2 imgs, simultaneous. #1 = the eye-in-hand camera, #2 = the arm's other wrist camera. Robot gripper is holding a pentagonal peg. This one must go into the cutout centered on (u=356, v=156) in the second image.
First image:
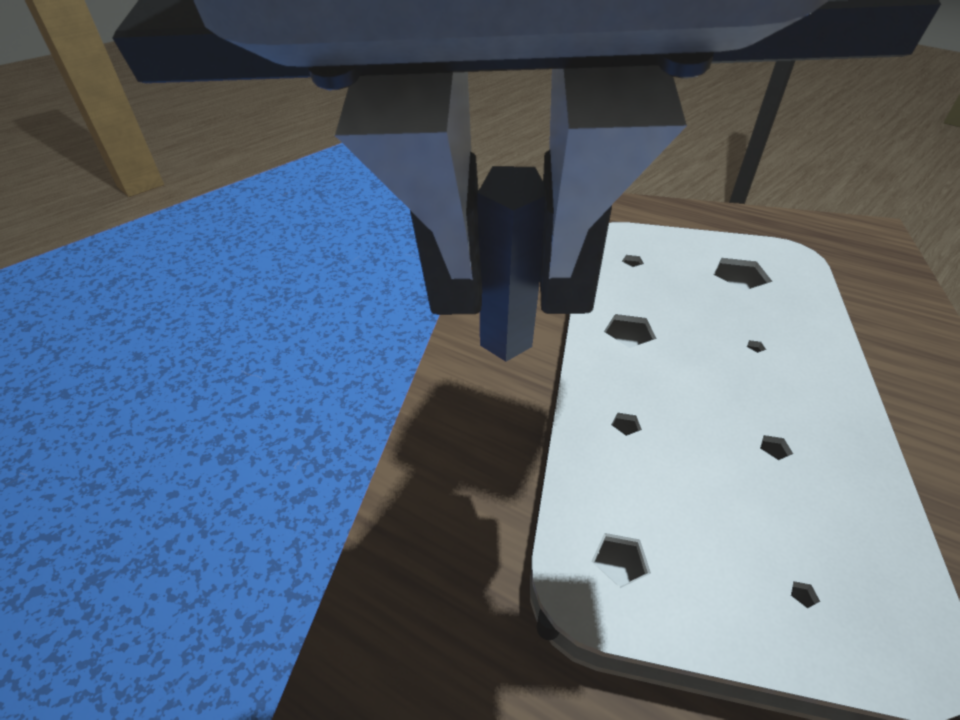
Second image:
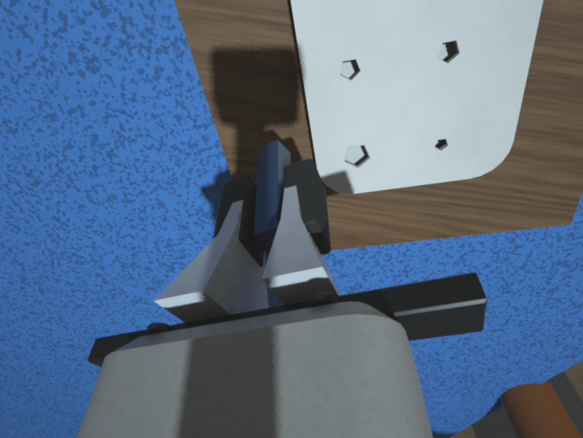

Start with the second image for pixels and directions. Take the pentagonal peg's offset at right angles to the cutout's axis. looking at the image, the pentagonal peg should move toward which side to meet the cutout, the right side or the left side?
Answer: the right side
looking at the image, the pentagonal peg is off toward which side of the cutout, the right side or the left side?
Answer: the left side
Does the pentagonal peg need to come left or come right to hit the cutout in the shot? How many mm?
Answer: Right, 32.6 mm
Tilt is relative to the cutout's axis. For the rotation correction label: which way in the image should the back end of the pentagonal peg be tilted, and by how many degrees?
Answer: Left, 3°
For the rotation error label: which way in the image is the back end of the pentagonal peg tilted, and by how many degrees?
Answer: Right, 3°
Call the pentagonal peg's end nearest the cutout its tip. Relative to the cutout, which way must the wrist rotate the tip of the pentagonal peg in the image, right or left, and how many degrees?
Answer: Right, 3 degrees
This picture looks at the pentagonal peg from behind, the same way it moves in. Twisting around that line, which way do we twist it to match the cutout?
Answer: Clockwise.
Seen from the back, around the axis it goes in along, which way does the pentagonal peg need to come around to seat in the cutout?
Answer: Clockwise
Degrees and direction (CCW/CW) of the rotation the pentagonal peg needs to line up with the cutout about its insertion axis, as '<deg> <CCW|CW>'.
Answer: 10 CW
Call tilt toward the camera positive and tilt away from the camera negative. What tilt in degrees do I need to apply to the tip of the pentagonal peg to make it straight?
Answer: -10°
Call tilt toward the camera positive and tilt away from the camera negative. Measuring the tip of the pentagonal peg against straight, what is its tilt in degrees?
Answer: +10°
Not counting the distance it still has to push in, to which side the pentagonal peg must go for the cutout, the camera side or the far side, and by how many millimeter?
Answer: To the far side, 22.1 mm.
